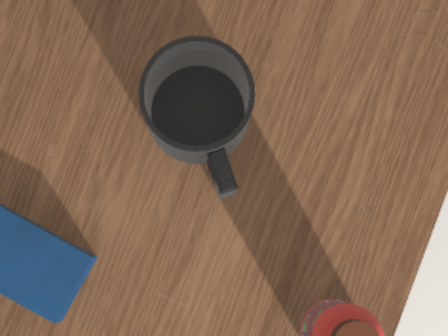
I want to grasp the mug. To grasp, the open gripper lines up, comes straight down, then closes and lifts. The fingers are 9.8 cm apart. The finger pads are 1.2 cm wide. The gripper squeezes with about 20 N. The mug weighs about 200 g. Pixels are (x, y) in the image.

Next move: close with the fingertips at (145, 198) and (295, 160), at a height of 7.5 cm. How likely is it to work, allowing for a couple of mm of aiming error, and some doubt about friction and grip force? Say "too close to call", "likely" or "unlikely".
too close to call
